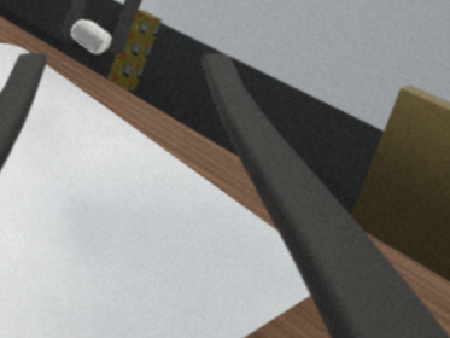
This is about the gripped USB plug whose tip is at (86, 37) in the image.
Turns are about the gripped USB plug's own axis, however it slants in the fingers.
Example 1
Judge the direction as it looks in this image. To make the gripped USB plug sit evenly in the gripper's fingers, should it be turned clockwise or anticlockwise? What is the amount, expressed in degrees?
Anticlockwise, 18°
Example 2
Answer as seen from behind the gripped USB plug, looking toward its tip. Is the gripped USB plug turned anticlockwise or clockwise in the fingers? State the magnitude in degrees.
Anticlockwise, 18°
